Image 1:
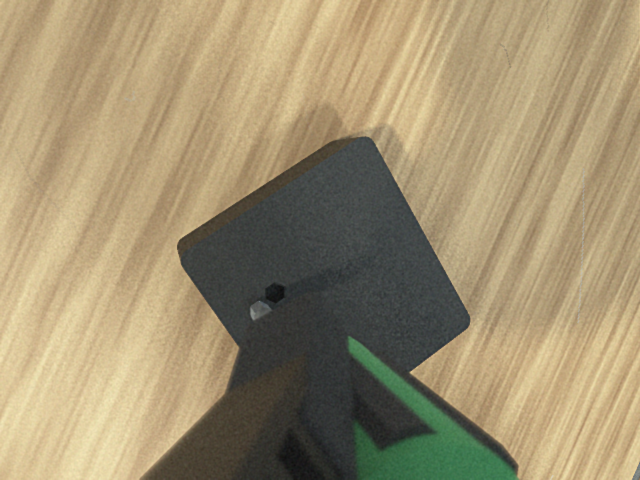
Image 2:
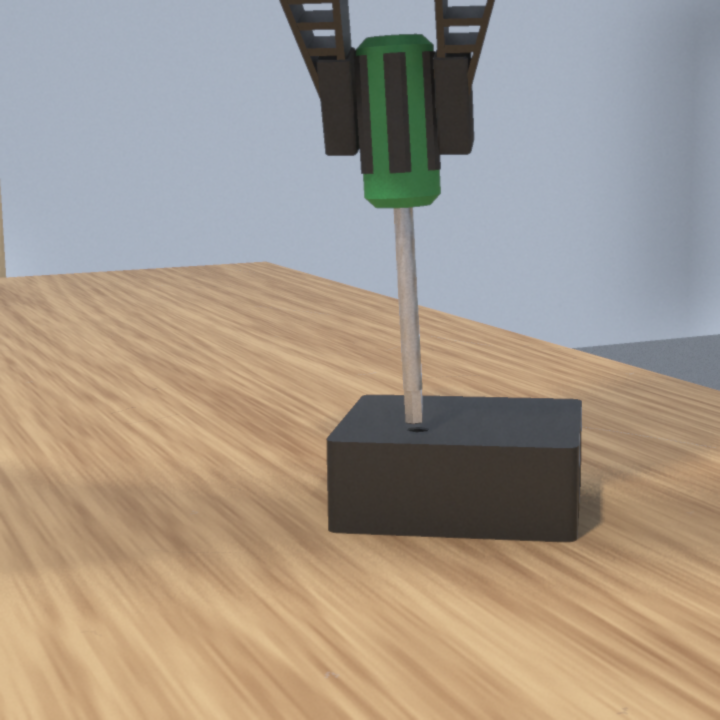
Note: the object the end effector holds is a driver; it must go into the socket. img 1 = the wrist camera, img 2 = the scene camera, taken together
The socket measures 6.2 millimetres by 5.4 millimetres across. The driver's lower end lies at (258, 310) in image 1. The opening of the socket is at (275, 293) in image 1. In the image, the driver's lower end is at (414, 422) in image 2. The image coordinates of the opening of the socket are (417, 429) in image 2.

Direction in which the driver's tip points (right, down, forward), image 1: [-0.26, -0.09, 0.96]
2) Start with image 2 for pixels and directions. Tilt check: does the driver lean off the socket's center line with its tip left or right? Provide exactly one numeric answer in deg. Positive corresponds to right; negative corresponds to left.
3
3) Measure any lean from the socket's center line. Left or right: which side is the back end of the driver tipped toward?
Left
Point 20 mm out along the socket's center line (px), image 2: (417, 364)
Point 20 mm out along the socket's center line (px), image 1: (291, 310)
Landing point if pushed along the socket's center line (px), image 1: (256, 306)
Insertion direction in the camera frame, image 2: [0.02, 0.98, 0.18]
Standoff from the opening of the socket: 0.004 m
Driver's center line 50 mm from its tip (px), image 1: (297, 364)
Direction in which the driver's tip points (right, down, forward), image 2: [0.06, 0.98, 0.17]
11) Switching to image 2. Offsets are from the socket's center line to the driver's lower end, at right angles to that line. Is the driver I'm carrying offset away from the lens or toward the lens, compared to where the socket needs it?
It's offset toward the lens.
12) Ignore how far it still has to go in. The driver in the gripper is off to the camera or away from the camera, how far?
To the camera, 7 mm.
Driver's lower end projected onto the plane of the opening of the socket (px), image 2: (414, 434)
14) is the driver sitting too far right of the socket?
no
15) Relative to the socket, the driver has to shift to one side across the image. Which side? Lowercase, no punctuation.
right
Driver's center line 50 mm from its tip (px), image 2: (405, 253)
